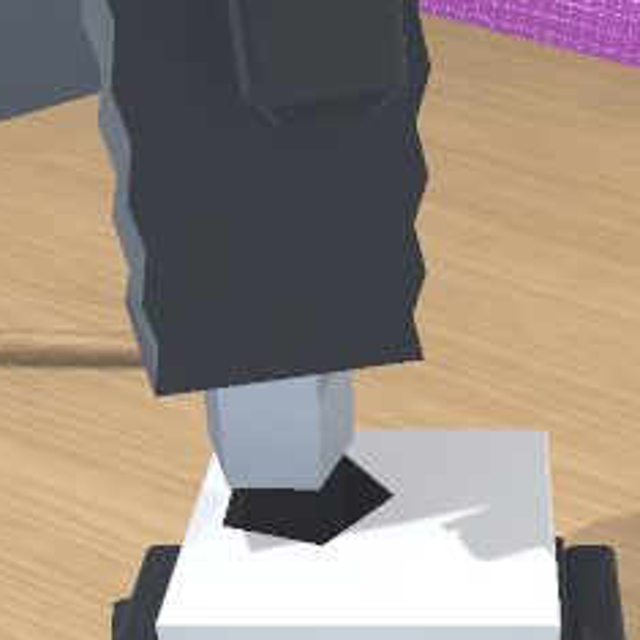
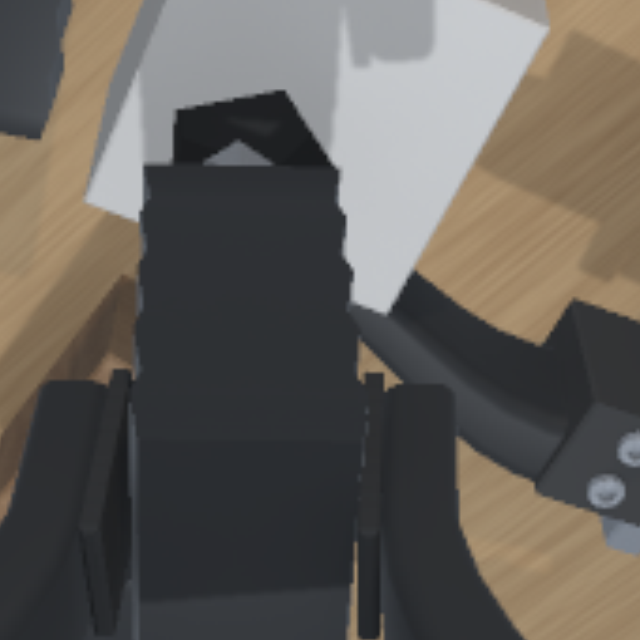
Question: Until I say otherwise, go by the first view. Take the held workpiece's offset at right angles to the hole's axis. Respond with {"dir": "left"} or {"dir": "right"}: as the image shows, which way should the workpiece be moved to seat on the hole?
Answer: {"dir": "right"}

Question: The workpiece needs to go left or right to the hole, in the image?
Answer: Right

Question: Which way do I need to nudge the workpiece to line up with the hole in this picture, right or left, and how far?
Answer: Right, 2.1 mm

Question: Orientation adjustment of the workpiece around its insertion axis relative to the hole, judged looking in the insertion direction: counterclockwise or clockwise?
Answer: clockwise

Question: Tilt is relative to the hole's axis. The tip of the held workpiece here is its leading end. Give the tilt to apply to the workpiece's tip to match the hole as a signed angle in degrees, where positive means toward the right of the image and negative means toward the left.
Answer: +3°

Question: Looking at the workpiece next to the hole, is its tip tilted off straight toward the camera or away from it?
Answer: Its tip is tilted off away from the camera.

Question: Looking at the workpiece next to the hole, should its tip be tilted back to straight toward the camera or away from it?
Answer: Its tip should be tilted back toward the camera.
